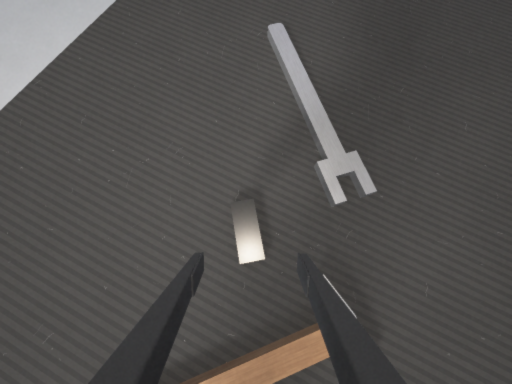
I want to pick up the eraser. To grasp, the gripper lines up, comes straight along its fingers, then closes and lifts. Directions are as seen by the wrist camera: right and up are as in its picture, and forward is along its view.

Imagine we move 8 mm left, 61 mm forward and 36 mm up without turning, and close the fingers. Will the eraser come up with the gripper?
No

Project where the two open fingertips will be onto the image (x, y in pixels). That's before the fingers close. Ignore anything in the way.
(211, 203) and (277, 204)
